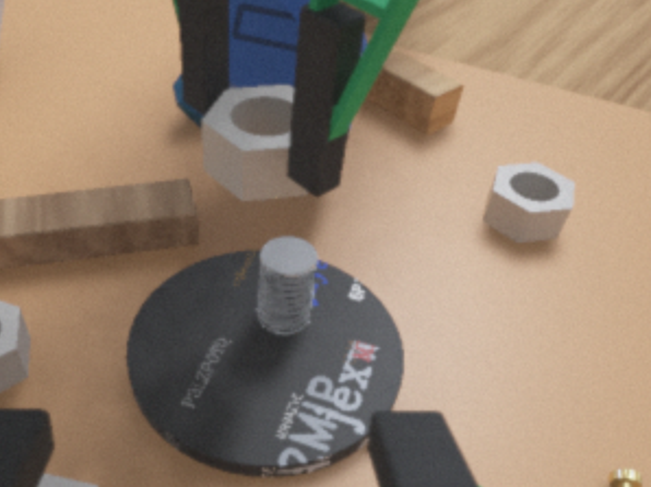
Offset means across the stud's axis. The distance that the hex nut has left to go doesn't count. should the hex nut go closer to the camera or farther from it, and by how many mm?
closer to the camera, 3 mm
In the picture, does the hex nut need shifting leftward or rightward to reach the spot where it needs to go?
It needs shifting rightward.
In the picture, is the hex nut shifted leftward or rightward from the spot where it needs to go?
It's shifted leftward.
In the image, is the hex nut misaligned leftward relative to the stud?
Yes
